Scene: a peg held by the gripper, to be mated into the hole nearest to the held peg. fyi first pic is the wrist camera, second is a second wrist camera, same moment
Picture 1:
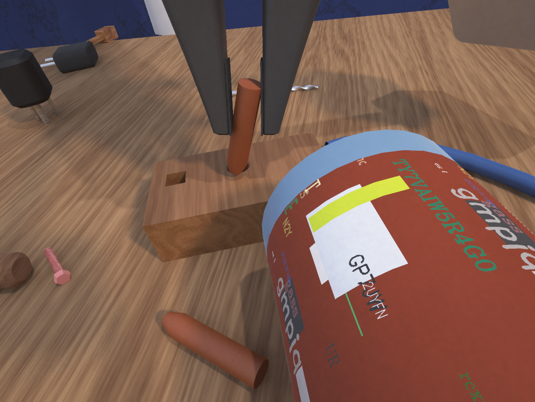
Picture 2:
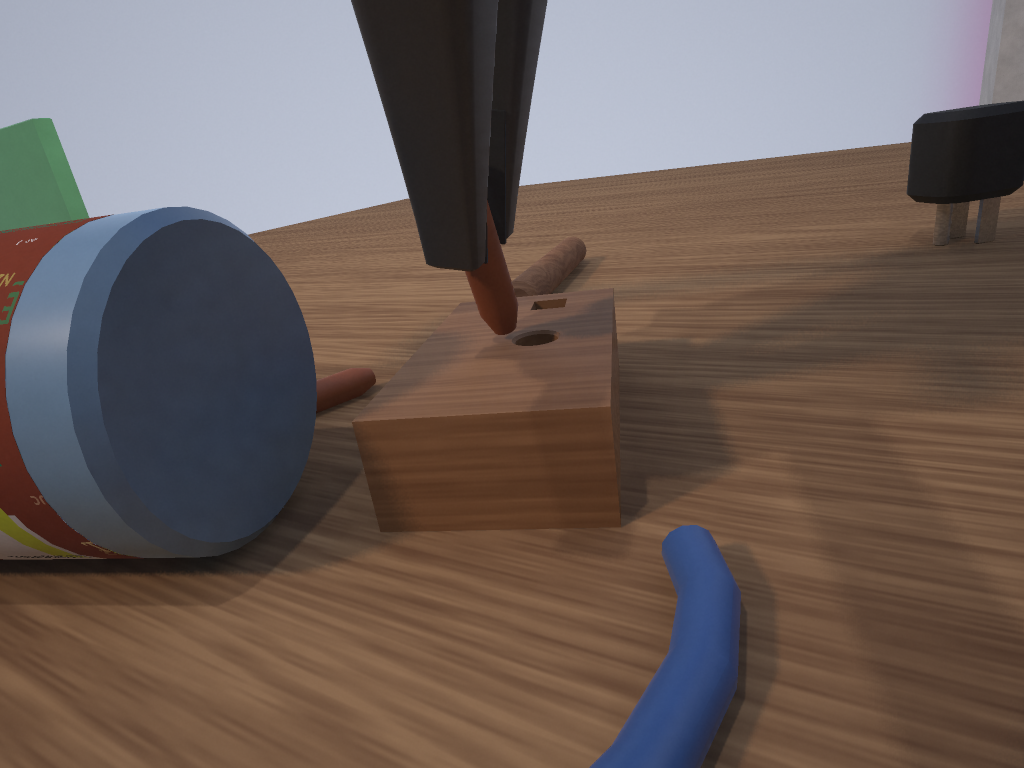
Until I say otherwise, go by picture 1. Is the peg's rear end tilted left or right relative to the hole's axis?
right
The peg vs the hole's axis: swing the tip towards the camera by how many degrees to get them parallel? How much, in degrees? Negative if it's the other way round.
6
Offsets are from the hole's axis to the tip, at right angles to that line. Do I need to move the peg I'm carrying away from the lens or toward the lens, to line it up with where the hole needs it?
I need to move it away from the lens.
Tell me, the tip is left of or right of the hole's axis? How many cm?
0.1 cm left
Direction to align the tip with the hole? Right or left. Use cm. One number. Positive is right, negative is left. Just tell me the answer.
0.1
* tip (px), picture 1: (235,171)
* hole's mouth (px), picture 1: (238,166)
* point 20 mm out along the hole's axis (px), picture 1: (227,119)
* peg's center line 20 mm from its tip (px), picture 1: (243,123)
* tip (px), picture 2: (505,328)
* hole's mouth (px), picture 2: (536,337)
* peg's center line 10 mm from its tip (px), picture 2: (490,284)
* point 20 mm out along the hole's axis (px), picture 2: (522,231)
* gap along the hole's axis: 0.2 cm
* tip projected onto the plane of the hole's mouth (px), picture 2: (506,338)
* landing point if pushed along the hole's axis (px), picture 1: (236,175)
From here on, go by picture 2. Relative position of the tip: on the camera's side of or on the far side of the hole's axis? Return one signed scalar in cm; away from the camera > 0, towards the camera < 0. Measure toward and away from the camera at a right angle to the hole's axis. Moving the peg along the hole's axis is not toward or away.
0.2
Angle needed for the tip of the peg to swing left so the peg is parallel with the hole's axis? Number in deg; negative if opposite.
8
